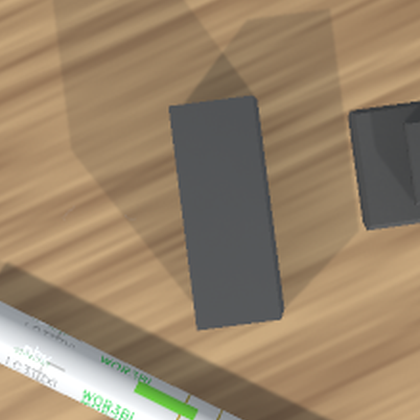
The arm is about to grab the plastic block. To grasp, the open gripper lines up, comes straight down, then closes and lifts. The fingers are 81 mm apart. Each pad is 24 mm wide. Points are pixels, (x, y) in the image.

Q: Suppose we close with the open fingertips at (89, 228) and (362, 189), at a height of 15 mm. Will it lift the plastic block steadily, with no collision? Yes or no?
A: Yes
